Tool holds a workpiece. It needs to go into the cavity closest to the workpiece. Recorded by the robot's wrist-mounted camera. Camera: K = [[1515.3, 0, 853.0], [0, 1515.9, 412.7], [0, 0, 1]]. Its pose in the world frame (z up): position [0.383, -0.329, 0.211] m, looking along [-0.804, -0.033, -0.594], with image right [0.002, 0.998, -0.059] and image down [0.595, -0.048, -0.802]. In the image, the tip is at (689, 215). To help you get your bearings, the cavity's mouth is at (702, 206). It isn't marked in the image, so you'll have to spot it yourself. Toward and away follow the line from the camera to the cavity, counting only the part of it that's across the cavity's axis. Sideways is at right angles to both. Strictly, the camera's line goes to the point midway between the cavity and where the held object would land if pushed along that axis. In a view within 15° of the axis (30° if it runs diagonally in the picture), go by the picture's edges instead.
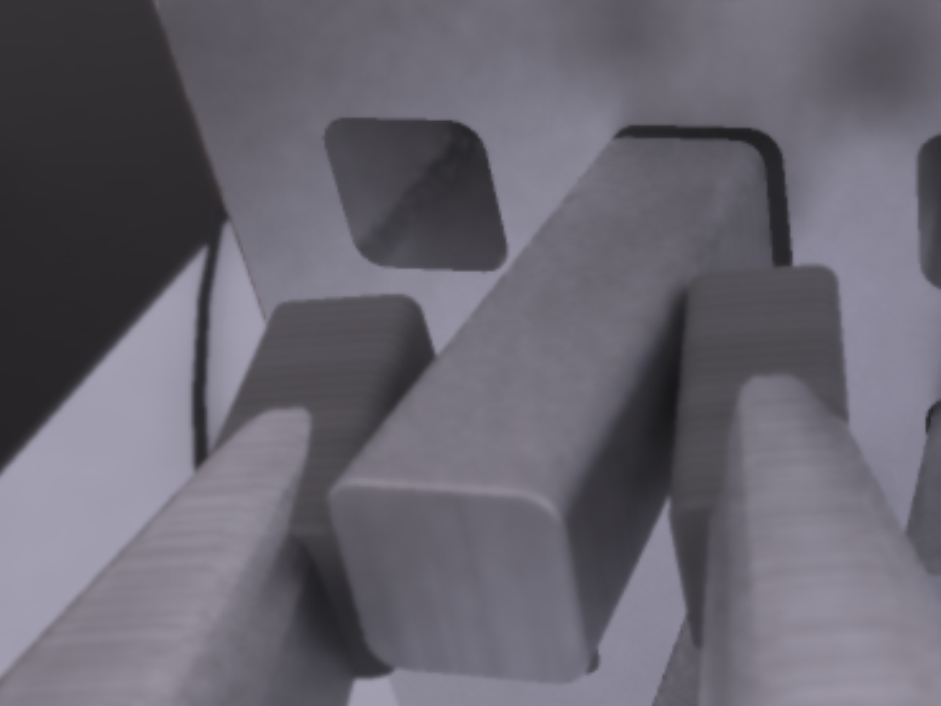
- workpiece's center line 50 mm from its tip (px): (485, 543)
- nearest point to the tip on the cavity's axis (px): (697, 216)

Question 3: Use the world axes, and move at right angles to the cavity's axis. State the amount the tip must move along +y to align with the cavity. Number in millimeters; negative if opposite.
0.7
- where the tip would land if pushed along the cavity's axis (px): (694, 205)

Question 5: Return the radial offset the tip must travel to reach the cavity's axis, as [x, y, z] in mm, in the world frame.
[0.1, 0.7, -0.1]

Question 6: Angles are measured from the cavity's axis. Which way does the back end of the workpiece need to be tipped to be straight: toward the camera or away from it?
The back end needs to be tipped away from the camera.

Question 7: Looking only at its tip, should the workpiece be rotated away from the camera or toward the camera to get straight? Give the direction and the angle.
Toward the camera, 4°
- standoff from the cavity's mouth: 1.9 mm
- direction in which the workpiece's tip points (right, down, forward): [0.17, -0.53, 0.83]
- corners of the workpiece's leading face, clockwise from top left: (598, 135), (763, 139), (776, 293), (619, 286)

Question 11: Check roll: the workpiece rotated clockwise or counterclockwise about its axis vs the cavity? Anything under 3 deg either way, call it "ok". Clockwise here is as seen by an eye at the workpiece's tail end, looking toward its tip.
ok

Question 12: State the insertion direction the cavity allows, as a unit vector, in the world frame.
[-0.98, 0.18, 0.00]

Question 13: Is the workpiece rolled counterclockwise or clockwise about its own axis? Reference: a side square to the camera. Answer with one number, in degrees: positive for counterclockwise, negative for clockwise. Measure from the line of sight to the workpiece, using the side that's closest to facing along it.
34
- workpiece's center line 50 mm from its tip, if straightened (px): (492, 588)
